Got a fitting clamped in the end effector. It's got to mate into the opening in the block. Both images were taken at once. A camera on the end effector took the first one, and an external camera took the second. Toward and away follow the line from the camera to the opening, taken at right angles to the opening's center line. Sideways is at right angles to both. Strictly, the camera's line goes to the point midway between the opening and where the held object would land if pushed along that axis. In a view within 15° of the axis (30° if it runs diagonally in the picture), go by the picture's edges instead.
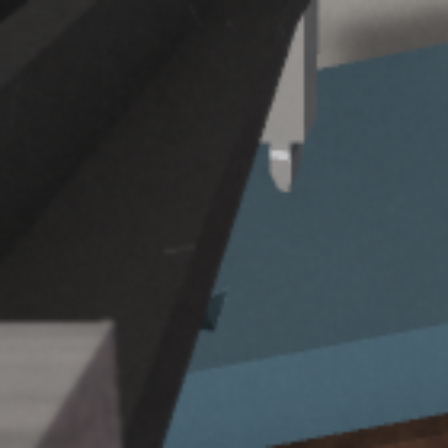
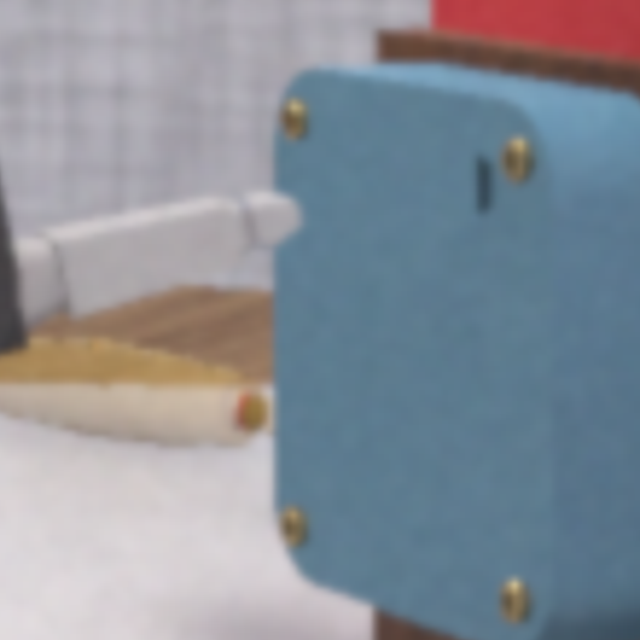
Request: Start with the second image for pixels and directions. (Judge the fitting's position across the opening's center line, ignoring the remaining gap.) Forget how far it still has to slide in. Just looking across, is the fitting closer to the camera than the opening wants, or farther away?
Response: farther away
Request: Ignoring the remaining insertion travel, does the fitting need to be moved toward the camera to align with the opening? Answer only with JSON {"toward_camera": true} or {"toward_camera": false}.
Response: {"toward_camera": true}
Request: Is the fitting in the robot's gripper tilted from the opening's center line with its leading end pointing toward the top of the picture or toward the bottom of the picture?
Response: up
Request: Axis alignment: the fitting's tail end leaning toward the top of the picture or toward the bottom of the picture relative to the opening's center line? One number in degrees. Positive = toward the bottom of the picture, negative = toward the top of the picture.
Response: 12
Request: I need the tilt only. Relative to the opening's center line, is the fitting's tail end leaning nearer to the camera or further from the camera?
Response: further
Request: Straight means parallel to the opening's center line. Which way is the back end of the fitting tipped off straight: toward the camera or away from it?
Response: The back end is tipped away from the camera.
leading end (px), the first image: [286, 186]
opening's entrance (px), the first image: [208, 311]
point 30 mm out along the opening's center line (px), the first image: [118, 103]
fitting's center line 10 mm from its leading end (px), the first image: [283, 103]
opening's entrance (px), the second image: [482, 185]
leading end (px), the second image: [298, 213]
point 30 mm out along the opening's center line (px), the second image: [190, 198]
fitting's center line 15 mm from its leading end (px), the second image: [146, 251]
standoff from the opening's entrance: 12.3 mm
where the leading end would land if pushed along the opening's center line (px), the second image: [414, 208]
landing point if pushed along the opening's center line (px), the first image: [318, 267]
